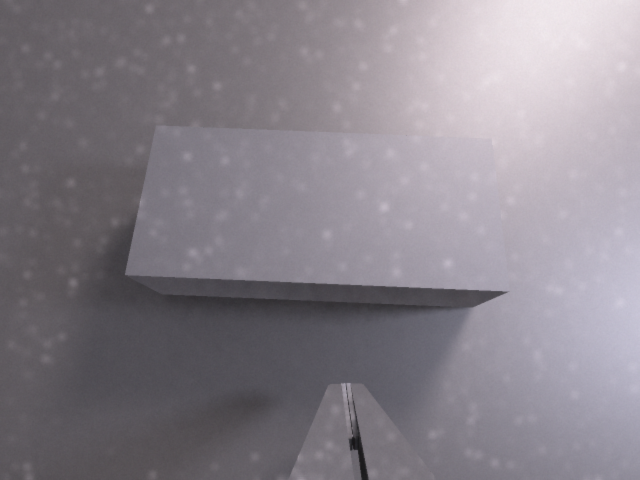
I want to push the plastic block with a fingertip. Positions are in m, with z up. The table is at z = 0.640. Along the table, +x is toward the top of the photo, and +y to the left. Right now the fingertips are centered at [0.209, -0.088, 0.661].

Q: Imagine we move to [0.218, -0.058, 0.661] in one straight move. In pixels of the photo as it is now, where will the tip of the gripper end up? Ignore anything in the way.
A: [262, 362]

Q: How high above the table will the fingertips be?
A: 0.021 m

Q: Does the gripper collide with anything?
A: No

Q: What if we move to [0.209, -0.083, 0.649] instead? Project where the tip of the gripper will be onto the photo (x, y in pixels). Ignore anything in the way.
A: [328, 387]
